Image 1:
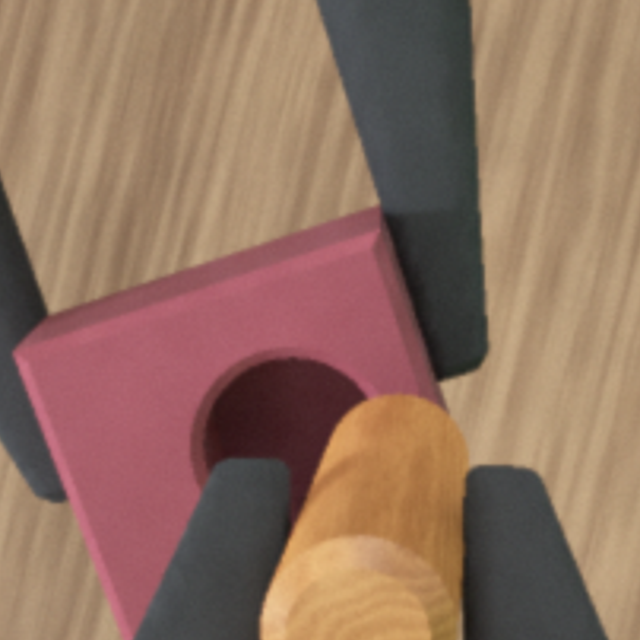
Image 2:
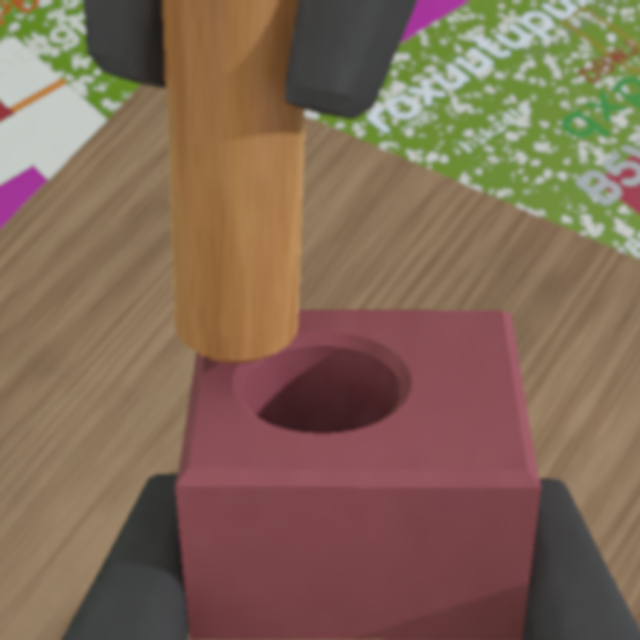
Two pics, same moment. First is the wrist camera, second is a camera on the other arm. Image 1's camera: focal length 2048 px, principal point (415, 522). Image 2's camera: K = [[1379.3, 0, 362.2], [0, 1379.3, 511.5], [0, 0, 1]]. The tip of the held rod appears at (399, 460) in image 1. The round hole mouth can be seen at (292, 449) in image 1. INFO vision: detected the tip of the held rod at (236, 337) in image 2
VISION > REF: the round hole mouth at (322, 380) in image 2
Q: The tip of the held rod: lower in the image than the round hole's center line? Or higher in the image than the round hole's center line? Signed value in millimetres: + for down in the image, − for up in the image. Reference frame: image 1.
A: 0.4
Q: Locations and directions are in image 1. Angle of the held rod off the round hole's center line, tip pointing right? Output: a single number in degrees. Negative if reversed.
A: 3
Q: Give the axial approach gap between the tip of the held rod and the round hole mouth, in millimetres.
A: 2.9
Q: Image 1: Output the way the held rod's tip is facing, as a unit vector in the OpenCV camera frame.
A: [0.04, -0.24, 0.97]
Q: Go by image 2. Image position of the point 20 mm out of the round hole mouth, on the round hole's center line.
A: (321, 199)
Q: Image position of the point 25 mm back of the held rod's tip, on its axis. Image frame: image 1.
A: (382, 530)
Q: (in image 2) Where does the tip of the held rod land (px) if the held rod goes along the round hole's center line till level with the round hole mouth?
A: (237, 361)
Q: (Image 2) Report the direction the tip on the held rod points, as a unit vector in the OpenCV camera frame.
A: [-0.06, 0.74, 0.67]
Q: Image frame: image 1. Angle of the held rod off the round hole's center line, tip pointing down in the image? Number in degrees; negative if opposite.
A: 1
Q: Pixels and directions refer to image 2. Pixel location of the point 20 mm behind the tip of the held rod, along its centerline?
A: (236, 157)
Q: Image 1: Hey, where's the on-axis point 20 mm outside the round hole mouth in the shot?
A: (281, 505)
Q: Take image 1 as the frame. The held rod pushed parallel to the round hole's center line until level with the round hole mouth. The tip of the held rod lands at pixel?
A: (398, 453)
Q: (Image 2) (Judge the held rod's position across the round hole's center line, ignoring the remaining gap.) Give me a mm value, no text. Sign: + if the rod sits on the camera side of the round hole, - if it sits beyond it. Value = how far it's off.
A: -3.8
